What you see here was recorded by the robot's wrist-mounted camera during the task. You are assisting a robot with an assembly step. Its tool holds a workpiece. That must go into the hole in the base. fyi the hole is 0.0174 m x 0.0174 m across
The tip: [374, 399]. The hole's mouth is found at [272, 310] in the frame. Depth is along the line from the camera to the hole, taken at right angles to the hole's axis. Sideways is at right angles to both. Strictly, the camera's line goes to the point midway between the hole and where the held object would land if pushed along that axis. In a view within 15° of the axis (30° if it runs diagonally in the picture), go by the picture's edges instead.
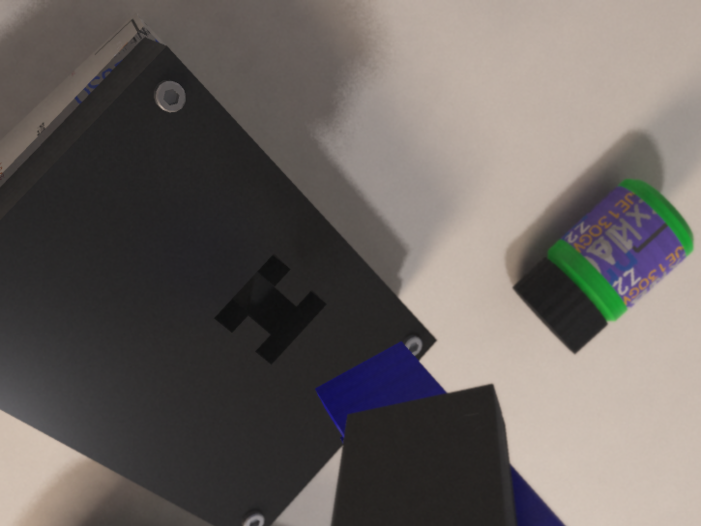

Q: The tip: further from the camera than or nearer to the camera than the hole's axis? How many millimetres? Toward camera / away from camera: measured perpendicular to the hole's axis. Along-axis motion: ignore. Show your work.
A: Tip at [374, 399], hole at [272, 310]
Gap along the axis ≈ 34.3 mm
Pushed straight in, it lands at [294, 326]
Its miss has a component of 26.3 px further from the camera
Scale that way ≈ 4.1 px/mm
Offset = 26.3 / 4.1 = 6.4 mm
Final answer: further, 6.4 mm
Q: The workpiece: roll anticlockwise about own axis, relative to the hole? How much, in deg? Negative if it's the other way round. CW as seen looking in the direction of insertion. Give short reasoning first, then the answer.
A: Across its tip, its midline runs from [332, 423] to [415, 376]
Matched to the hole, that would run from [340, 432] to [409, 367]
So it's rolled about 18° clockwise
Final answer: -18
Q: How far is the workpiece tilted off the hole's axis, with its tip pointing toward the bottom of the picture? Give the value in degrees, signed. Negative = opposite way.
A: -7
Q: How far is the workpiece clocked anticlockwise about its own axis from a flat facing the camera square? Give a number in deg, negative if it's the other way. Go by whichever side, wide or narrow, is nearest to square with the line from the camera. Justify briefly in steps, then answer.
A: Across its tip, its midline runs from [332, 423] to [415, 376]
Square to the camera, that would run from [335, 428] to [412, 371]
So it's rolled about 9° clockwise
Final answer: -9
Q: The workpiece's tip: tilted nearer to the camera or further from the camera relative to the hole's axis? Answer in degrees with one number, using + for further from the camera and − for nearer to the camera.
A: +3
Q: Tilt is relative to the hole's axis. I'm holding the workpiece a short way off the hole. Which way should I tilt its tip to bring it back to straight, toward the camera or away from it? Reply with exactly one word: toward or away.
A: toward
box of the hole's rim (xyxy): [216, 259, 324, 360]
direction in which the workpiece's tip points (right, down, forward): [-0.42, -0.48, 0.77]
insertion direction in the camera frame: [-0.54, -0.42, 0.73]
